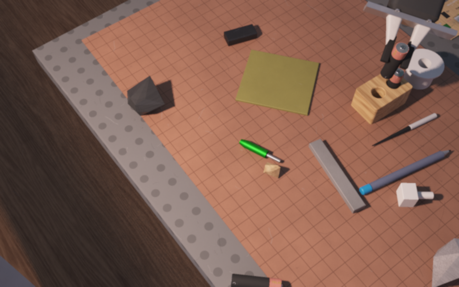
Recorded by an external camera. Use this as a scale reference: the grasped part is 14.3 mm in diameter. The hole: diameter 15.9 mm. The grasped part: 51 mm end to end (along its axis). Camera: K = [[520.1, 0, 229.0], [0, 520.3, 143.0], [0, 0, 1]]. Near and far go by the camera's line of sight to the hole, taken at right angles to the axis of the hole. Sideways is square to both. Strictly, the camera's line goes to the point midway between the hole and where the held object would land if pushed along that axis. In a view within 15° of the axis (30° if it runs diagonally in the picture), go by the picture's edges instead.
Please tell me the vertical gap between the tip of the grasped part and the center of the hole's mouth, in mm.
41.9
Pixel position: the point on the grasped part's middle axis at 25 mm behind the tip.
[394, 61]
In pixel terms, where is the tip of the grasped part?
[386, 73]
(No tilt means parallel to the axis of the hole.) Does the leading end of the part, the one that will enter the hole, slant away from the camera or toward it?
away
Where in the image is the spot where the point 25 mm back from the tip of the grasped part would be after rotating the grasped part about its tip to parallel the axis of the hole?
[392, 59]
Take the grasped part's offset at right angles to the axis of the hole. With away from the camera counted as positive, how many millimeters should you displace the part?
6.1 mm
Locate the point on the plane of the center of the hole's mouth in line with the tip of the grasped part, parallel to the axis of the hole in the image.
[377, 96]
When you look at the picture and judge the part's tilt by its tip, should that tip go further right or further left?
The tip should go further right.
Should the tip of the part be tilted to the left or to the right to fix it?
The tip should be tilted to the right.
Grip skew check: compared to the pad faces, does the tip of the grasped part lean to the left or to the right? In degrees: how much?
2.4° right
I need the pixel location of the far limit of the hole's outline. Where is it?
[380, 87]
